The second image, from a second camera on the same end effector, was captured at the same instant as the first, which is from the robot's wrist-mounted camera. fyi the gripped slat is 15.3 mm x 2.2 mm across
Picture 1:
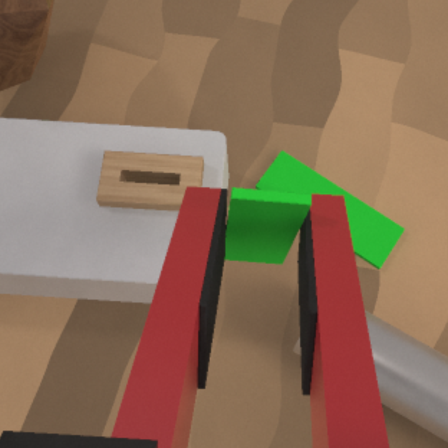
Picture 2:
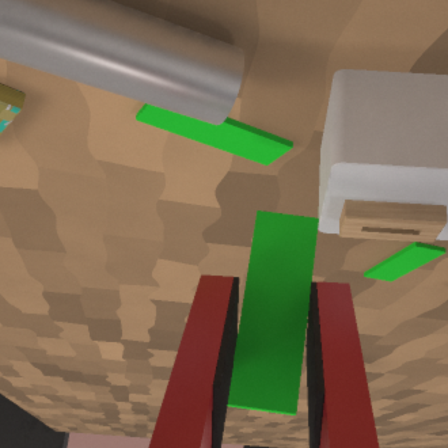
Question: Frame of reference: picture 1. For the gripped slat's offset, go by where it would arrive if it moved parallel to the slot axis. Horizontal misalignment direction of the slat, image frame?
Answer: right

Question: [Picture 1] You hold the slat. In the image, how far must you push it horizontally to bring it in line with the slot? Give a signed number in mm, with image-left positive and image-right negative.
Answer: +21.7 mm

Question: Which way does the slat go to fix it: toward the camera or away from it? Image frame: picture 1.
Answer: Away from the camera, 30.2 mm.

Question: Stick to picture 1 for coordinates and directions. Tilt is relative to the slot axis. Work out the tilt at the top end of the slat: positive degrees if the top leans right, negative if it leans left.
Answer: +4.1°

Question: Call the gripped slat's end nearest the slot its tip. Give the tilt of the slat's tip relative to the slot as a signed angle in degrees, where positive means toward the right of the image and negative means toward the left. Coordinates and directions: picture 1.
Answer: -4.1°
